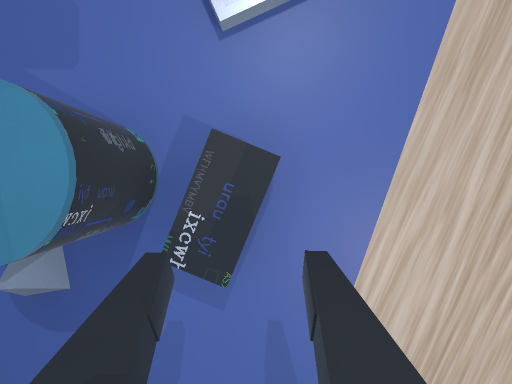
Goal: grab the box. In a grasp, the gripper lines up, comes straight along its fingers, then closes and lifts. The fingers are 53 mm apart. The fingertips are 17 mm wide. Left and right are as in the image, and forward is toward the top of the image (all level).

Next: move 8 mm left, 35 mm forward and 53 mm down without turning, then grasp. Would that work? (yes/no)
no

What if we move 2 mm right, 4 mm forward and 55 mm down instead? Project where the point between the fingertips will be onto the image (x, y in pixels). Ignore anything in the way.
(247, 233)

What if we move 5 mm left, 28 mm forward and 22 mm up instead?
(218, 197)

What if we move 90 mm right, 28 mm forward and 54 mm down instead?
(405, 191)

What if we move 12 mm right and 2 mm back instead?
(265, 269)
